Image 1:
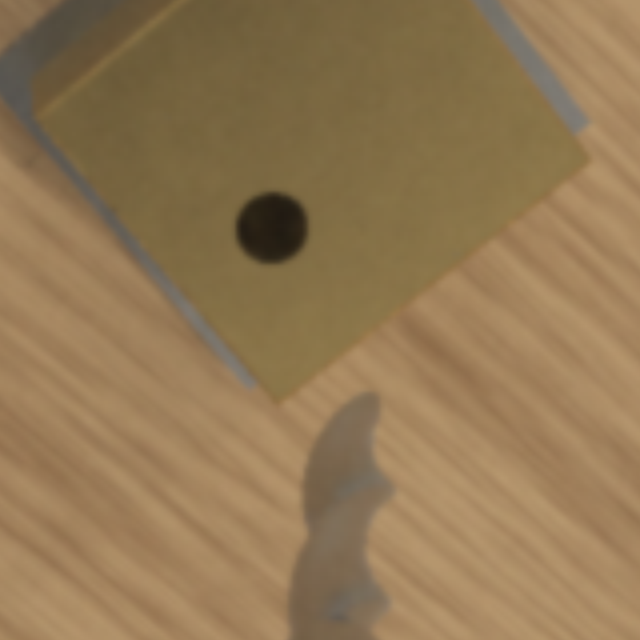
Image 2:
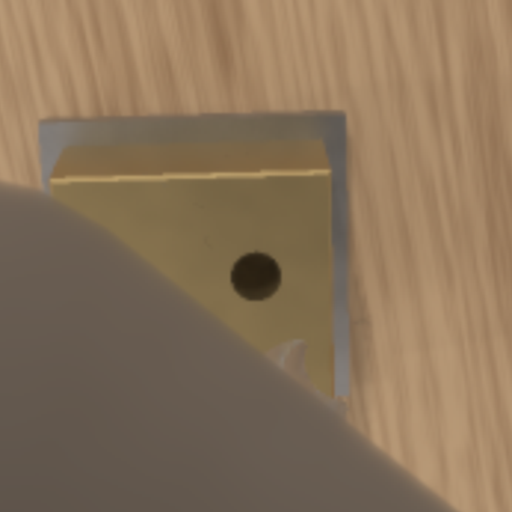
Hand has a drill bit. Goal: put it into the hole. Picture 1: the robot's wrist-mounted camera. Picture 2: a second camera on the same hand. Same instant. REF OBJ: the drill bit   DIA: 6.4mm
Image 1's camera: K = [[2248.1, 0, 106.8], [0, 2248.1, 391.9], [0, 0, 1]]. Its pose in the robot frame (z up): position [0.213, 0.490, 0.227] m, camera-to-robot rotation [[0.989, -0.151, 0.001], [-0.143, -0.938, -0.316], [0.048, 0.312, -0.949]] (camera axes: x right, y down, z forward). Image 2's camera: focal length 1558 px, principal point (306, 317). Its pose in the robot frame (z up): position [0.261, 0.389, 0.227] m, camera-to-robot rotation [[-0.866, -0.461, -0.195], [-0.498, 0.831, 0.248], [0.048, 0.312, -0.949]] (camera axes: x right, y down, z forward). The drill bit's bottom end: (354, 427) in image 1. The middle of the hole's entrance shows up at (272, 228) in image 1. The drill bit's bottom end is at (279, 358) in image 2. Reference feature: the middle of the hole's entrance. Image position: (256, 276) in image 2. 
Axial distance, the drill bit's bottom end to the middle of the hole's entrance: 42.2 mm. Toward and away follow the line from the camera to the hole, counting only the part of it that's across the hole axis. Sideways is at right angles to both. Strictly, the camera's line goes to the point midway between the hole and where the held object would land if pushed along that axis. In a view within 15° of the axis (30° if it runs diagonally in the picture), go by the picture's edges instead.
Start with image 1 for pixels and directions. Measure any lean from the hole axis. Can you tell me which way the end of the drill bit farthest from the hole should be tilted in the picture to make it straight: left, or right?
Right

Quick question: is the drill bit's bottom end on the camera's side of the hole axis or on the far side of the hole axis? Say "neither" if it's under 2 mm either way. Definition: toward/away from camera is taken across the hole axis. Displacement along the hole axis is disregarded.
Far side
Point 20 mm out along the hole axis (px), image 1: (301, 288)
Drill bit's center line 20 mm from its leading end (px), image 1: (343, 555)
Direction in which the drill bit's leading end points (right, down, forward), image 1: [0.13, -0.39, 0.91]
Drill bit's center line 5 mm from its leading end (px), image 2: (291, 376)
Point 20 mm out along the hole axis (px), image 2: (259, 326)
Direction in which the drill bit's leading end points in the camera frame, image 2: [-0.24, -0.34, 0.91]
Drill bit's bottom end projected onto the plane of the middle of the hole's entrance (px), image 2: (269, 247)
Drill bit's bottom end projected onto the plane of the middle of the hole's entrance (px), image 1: (282, 273)

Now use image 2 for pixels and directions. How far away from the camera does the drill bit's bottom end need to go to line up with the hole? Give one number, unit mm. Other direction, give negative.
3.8
